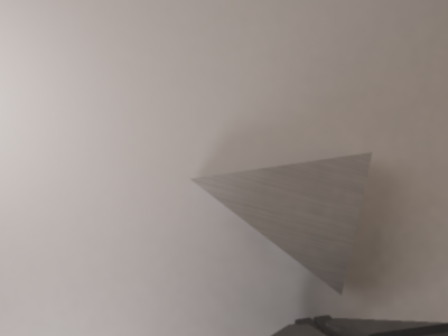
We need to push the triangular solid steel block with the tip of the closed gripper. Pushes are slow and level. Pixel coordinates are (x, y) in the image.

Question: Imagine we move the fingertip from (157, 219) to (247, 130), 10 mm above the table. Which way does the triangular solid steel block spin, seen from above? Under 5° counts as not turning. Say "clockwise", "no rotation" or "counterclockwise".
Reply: clockwise
